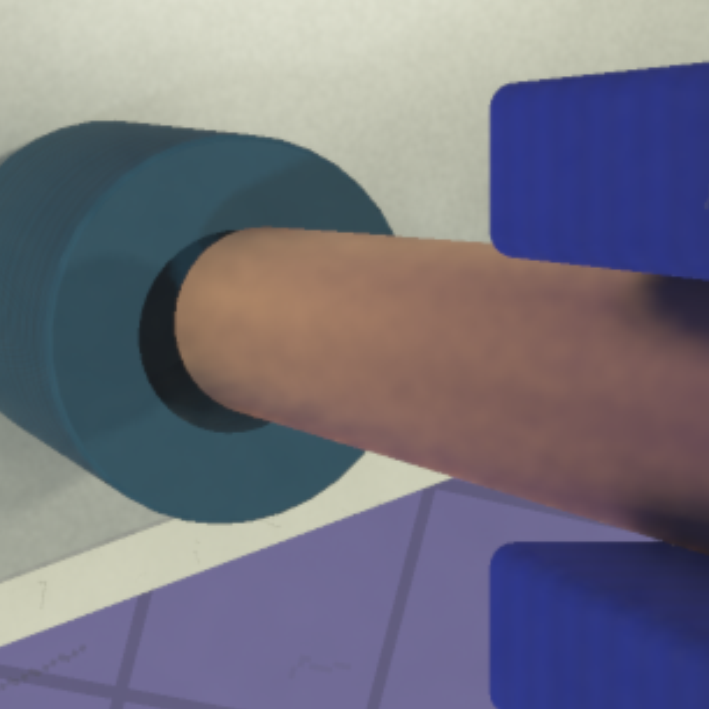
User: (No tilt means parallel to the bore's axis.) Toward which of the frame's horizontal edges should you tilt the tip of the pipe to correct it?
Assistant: Toward the top edge
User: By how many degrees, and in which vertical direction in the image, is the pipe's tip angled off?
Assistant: 3.9° down
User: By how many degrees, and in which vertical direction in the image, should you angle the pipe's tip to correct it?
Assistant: 3.9° up
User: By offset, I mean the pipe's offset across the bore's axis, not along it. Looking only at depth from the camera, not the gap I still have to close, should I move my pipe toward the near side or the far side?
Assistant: Toward the far side.
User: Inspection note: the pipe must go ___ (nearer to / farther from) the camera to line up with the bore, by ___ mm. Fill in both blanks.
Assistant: Farther from, 4 mm
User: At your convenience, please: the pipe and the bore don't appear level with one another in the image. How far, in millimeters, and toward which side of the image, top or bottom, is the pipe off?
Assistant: Toward the top, 1 mm
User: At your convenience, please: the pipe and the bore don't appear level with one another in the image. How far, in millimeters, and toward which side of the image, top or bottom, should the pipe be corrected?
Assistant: Toward the bottom, 1 mm
